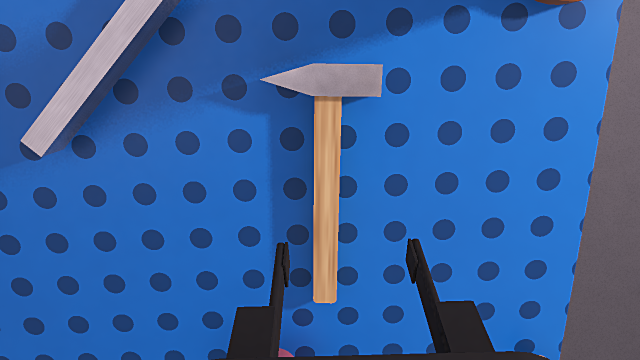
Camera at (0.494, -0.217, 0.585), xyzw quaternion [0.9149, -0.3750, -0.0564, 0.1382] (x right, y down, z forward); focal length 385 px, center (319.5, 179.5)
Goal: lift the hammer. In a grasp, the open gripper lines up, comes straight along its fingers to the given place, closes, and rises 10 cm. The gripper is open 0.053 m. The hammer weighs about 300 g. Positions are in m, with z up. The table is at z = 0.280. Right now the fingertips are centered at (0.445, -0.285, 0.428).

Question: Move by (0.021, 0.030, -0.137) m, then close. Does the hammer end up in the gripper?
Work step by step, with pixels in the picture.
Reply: Open fingertips: (294, 124) and (363, 122)
Their height above the table: 0.011 m
Way in: clear.
The fingers overlap it by 0.008 m from their tips.
Width at the pads: 0.019 m
Once gripped, the pads press on it head-on.
Weight: about 300 g
Center of mass: (331, 95)
The pads can hold that.
Answer: Yes.

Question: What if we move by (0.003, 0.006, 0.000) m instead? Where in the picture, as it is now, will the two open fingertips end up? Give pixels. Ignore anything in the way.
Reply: (284, 238) and (402, 235)

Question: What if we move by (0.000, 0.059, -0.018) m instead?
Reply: (200, 152) and (314, 149)
